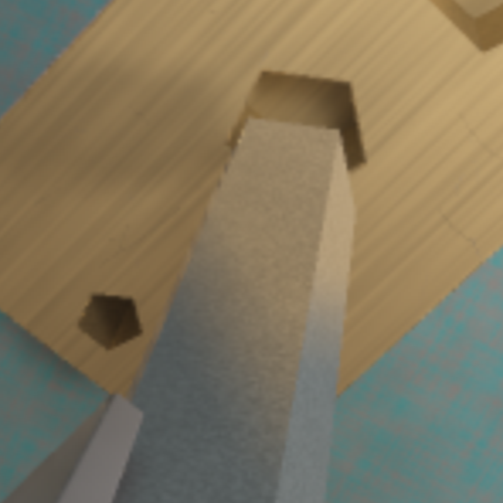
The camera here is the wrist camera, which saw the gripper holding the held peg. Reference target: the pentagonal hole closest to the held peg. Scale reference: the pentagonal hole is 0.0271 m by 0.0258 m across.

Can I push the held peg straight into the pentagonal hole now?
Yes. It's lined up and straight, so push it straight in.
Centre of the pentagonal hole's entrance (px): (298, 134)
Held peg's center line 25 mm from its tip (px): (272, 234)
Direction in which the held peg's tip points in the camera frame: [-0.05, -0.32, 0.95]
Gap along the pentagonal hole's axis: 25 mm
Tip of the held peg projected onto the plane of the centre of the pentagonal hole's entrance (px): (298, 134)
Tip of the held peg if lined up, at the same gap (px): (288, 178)
